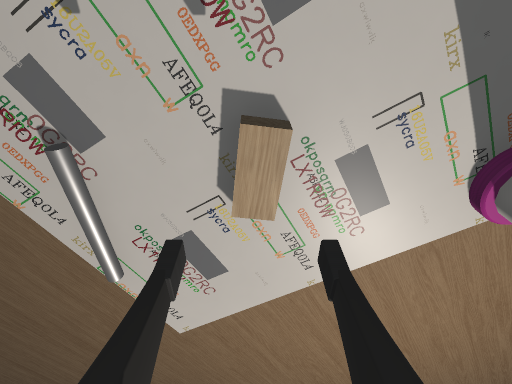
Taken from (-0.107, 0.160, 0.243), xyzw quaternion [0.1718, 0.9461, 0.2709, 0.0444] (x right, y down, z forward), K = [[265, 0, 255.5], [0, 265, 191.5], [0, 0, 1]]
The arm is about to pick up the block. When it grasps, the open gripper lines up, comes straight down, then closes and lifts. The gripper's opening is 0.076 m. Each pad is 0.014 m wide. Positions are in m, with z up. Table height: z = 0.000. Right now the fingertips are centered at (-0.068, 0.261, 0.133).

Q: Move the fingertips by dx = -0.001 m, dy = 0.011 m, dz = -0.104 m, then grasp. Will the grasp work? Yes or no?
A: No

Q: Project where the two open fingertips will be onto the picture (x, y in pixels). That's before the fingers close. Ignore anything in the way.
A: (216, 177) and (299, 177)
